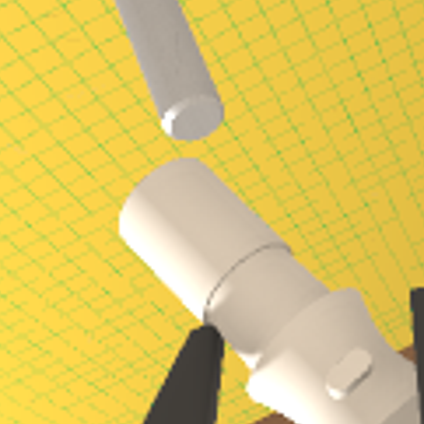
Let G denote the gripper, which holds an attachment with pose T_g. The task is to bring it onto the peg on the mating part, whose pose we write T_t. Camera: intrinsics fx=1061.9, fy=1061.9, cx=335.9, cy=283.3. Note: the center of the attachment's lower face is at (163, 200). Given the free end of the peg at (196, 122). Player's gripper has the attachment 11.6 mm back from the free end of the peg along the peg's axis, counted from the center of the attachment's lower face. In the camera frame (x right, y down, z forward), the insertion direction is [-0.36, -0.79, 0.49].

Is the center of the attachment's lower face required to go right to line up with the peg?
yes
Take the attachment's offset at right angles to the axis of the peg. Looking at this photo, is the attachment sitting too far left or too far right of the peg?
It's sitting too far left.
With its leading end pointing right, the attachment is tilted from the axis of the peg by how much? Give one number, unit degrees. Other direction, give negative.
-20.5
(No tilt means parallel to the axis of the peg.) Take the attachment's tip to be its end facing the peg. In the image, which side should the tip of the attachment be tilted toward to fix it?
Right
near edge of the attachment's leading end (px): (151, 170)
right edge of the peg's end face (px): (220, 113)
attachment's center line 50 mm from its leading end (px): (374, 414)
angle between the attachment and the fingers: 45.6 degrees
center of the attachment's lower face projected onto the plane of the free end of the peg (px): (143, 147)
